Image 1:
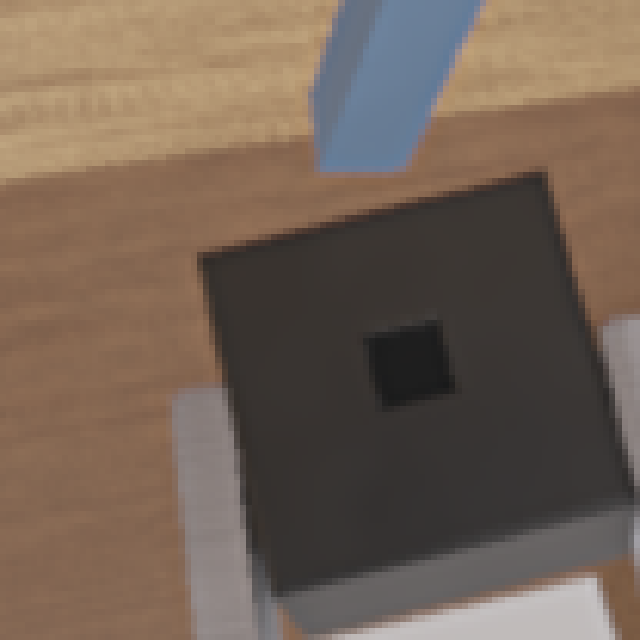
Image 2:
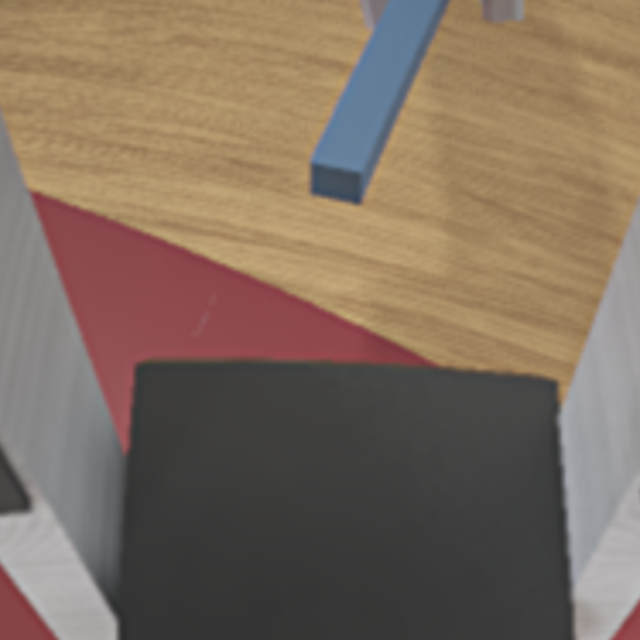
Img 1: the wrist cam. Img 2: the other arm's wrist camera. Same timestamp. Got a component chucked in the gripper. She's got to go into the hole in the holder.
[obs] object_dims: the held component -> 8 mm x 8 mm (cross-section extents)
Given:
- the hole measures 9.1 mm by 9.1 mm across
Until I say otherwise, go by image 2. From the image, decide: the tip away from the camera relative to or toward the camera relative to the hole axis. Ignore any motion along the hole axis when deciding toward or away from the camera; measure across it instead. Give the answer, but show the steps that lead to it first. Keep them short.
Image 2: tip at (335, 184), hole at (333, 447)
Image 1: tip at (356, 132), hole at (409, 363)
Let g be the gap along the axis, d the offset away from image 2's camera, and s the offset to the right in image 2
s ≈ -0.2 mm
In image 2 it looks 41.2 mm out along the axis: 0.9 g - 0.43 d = 41.2
In image 1 it looks 21.5 mm out along the axis: 0.3 g + 0.95 d - 0.08 s = 21.5
Solving: g = 49.2 mm, d = 7.1 mm
Final answer: away
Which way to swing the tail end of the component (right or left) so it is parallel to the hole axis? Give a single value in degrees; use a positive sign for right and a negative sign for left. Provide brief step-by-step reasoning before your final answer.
Tip at (335, 184)
30 mm back along its center line: (389, 64)
If it were straight, that would be at (338, 57)
The difference has a component of 51.6 px right
At about 6.16 px/mm, that's 51.6 / 6.16 = 8.4 mm
Its tail end leans asin(8.4 / 30) = 16° that way, so its tip points left
Final answer: -16
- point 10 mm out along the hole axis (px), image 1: (402, 336)
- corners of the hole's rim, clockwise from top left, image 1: (362, 336), (438, 317), (457, 390), (380, 410)
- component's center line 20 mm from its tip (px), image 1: (401, 20)
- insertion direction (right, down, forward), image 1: [-0.09, 0.37, 0.92]
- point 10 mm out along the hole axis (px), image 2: (334, 377)
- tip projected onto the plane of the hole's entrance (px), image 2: (331, 470)
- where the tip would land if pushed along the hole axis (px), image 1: (398, 307)
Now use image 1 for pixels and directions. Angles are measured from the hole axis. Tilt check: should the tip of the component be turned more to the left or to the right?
right
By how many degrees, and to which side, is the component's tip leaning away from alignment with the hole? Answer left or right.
16 degrees, left
